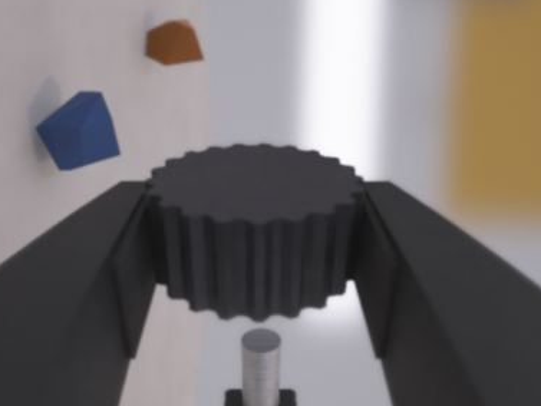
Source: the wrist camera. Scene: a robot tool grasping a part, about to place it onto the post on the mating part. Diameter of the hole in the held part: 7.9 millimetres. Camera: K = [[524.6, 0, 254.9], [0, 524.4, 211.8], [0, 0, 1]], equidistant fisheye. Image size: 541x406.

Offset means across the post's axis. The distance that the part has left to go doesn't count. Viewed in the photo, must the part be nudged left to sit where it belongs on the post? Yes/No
No
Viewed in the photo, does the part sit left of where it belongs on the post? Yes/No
Yes
